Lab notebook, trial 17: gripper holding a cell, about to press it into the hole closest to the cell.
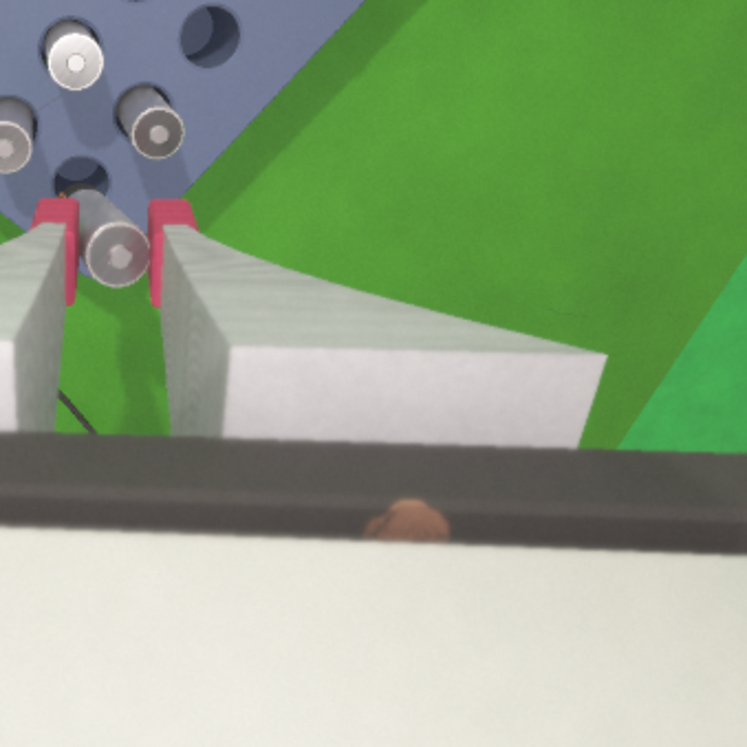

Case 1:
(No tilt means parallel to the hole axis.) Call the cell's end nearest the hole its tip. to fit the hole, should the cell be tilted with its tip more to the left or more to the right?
right
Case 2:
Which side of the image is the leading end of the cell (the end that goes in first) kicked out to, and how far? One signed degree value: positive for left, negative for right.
6°
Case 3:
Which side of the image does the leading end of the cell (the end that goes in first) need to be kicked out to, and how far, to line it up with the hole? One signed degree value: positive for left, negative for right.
-6°
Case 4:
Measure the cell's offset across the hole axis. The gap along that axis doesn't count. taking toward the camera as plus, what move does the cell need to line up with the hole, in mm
+1.5 mm
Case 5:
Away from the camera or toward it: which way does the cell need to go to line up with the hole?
toward
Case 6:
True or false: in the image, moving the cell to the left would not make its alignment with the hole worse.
False
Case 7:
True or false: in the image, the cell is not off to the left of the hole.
False
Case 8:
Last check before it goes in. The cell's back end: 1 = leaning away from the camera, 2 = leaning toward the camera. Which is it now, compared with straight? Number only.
2
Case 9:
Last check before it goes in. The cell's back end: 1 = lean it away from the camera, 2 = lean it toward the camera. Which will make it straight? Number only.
1
